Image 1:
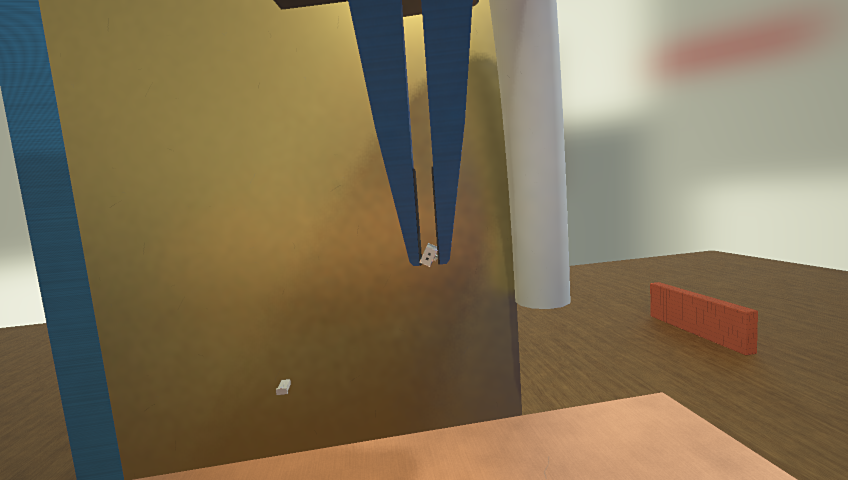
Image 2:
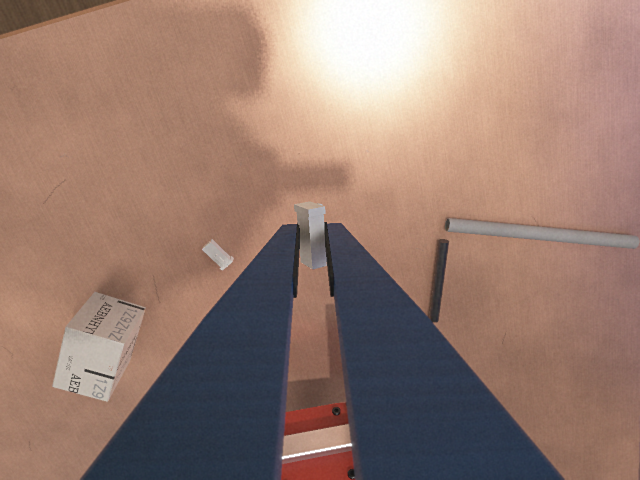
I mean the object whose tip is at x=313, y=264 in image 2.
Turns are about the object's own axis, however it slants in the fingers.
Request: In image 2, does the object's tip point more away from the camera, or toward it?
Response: Away

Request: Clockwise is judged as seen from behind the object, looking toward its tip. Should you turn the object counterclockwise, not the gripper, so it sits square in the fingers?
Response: No

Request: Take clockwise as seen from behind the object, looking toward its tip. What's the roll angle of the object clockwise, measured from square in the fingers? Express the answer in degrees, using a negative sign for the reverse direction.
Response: -28

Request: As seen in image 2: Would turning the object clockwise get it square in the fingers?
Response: Yes

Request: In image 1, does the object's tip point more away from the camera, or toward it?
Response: Toward
